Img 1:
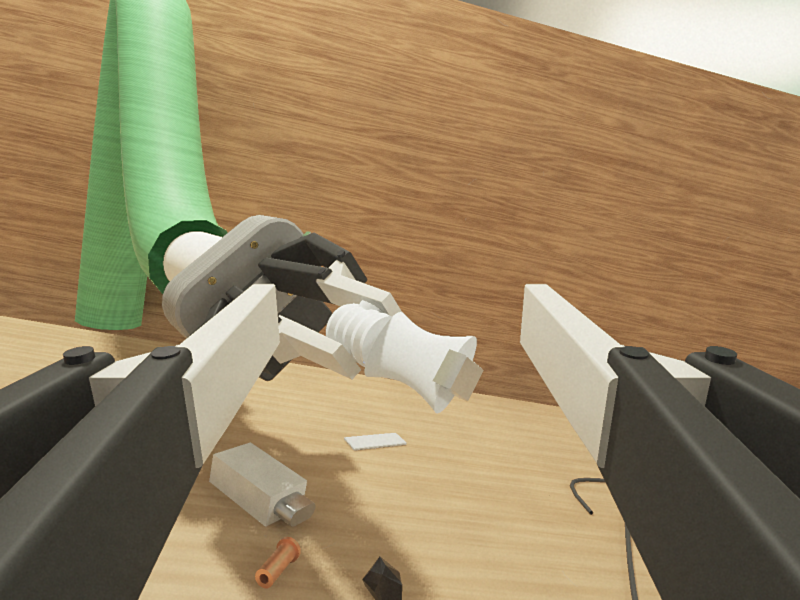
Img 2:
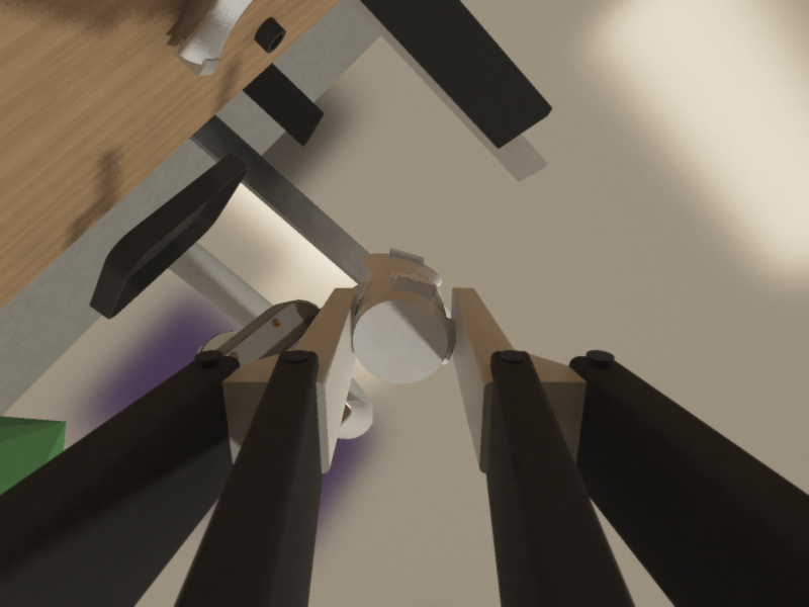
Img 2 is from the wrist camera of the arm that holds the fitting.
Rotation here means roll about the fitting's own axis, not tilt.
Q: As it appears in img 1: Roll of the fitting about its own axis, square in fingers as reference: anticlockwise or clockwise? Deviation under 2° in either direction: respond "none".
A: anticlockwise
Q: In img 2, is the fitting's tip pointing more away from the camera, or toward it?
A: away
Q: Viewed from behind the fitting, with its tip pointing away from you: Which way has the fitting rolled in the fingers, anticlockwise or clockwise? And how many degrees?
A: clockwise, 17°
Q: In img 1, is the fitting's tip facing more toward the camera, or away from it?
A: toward
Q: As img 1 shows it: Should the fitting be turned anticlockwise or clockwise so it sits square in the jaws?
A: clockwise
